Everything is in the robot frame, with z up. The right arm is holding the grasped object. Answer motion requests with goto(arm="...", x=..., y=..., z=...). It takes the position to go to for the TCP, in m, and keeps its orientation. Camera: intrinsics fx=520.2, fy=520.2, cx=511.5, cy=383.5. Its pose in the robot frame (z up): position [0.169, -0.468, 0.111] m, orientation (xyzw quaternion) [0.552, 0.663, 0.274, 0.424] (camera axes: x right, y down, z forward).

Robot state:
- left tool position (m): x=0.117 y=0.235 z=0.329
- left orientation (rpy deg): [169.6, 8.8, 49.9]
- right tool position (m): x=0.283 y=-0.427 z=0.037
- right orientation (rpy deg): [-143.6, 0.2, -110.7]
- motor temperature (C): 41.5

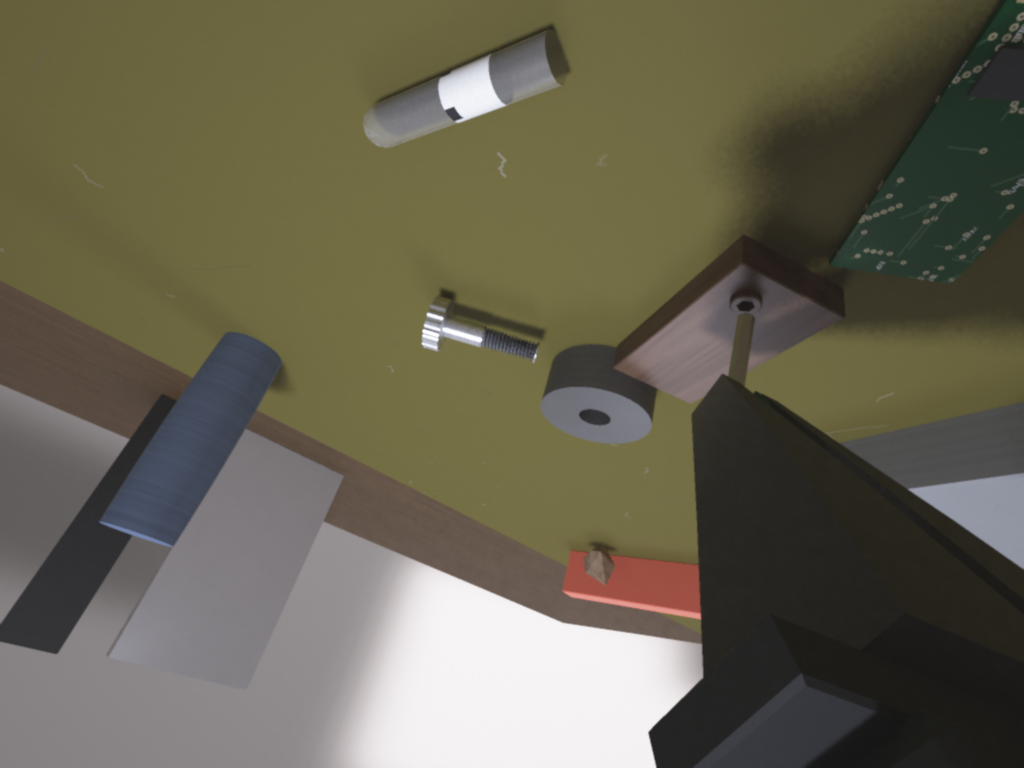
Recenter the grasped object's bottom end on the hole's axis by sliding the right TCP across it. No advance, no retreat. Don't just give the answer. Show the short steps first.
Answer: Now at x=0.283 y=-0.427 z=0.037
Move by x=0.001 y=0.000 z=0.000
x: 0.283 + 0.001 = 0.284
y: -0.427 + 0.000 = -0.427
z: 0.037 + 0.000 = 0.037
Answer: goto(arm="right", x=0.284, y=-0.427, z=0.037)

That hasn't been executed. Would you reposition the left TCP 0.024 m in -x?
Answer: goto(arm="left", x=0.093, y=0.235, z=0.329)
